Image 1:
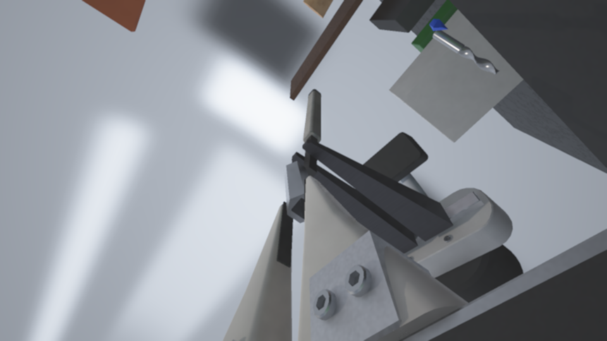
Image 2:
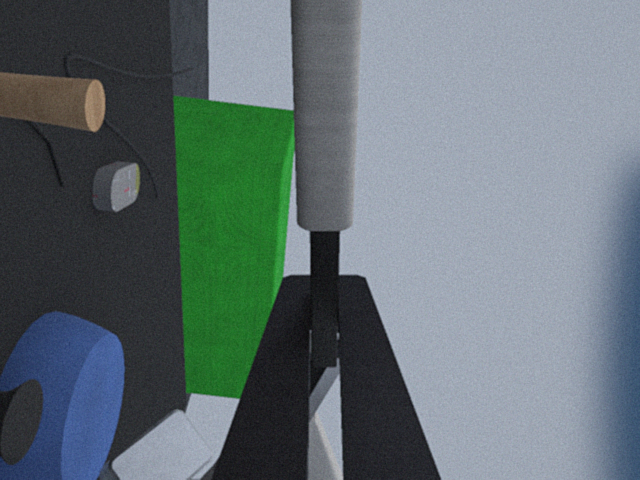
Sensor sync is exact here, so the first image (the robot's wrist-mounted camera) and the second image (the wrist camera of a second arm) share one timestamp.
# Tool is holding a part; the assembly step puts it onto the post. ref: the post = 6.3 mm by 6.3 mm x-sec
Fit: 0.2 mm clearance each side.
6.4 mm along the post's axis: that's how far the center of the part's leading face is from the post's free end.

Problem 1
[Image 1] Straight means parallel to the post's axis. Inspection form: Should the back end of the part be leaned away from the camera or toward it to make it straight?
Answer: The back end should be leaned 18.5° away from the camera.

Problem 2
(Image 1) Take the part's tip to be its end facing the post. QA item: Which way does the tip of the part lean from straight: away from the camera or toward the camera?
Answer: The tip leans 18.5° away from the camera.

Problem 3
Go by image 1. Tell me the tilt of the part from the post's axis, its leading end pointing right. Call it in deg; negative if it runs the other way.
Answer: -6.9

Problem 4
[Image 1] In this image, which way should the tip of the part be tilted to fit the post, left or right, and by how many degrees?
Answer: Right, 6.9 degrees

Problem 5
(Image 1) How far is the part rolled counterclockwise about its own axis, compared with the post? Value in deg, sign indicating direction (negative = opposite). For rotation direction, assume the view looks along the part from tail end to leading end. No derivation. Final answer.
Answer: -0.5

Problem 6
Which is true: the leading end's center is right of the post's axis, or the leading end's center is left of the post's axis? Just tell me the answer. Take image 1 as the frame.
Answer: Left

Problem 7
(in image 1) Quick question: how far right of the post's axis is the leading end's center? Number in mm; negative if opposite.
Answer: -9

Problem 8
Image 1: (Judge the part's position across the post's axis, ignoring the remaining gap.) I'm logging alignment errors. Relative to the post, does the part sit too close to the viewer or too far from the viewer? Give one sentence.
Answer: It sits too close to the viewer.

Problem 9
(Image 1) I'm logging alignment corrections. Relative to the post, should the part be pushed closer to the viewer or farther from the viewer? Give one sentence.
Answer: It should be pushed farther from the viewer.
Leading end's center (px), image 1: [294, 171]
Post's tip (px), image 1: [309, 173]
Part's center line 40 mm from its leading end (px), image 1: [300, 199]
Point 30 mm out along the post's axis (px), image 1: [307, 207]
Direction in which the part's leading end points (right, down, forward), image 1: [-0.08, -0.28, 0.96]
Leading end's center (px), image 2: [327, 346]
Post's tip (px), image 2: [324, 357]
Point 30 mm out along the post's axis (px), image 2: [323, 430]
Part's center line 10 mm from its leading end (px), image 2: [315, 367]
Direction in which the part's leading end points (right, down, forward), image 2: [0.33, -0.71, -0.62]
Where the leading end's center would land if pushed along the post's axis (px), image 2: [328, 329]
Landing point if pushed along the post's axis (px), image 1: [295, 165]
